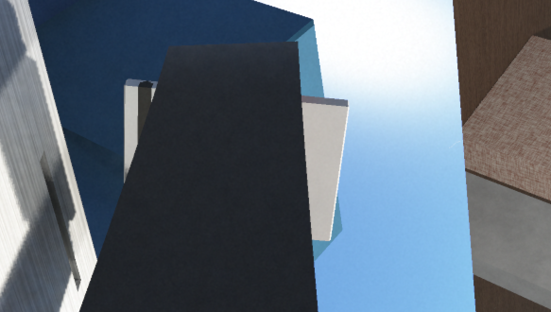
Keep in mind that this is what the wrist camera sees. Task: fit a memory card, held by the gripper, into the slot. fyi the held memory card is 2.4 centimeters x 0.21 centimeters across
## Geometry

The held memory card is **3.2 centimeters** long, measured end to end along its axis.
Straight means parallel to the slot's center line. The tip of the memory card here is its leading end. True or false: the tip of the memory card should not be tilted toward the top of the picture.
True
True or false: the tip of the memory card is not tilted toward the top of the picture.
False
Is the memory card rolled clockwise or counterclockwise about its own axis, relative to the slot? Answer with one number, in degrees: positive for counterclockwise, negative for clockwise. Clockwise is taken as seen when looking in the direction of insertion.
-5.3
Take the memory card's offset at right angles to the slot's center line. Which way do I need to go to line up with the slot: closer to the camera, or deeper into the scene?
Closer to the camera.
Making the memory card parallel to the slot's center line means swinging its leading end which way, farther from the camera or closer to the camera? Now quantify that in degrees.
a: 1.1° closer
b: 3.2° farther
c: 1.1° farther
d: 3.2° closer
b
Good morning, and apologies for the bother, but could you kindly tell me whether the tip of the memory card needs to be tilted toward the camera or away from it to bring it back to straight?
Away
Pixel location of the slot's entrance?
(61,224)
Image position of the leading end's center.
(124,153)
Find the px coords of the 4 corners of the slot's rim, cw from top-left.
(44,150), (81,279), (77,292), (39,161)
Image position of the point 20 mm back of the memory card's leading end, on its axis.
(259,165)
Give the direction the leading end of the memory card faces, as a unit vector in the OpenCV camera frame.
[-0.99, -0.10, -0.06]
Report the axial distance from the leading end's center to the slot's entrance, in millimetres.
8.3
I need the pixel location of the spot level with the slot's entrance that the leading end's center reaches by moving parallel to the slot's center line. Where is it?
(68,157)
